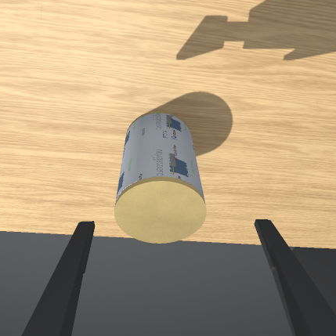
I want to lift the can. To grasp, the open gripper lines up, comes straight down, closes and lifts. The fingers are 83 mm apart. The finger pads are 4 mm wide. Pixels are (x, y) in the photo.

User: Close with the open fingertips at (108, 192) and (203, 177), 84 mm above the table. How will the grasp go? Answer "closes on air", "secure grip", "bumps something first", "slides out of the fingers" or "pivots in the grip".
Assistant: secure grip
